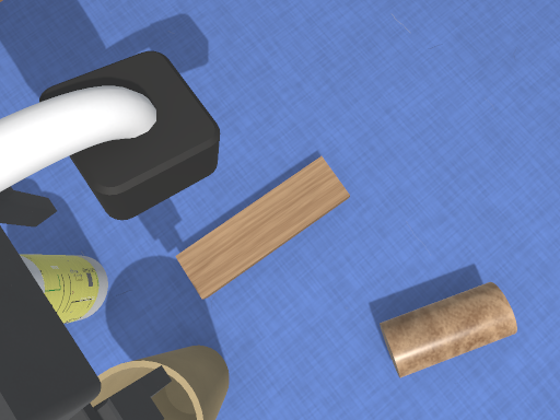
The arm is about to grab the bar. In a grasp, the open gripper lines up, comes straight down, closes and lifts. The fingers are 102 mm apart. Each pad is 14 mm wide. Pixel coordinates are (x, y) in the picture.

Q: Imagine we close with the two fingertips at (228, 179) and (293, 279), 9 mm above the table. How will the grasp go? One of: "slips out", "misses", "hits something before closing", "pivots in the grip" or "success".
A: success
